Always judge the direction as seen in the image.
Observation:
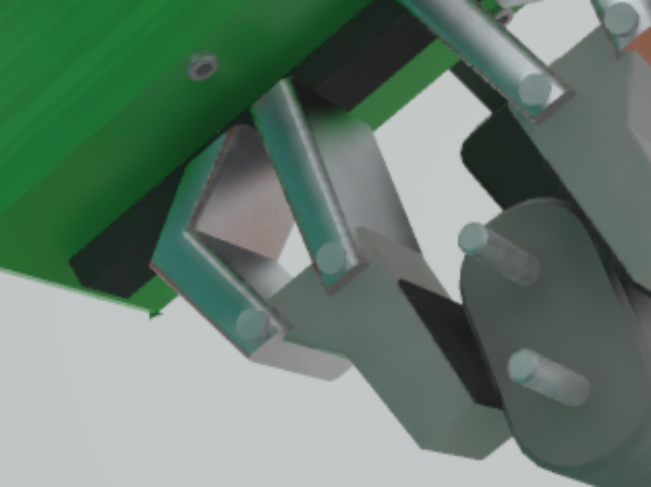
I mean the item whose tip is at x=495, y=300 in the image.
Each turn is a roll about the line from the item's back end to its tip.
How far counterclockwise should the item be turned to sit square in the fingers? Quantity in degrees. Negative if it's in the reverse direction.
11
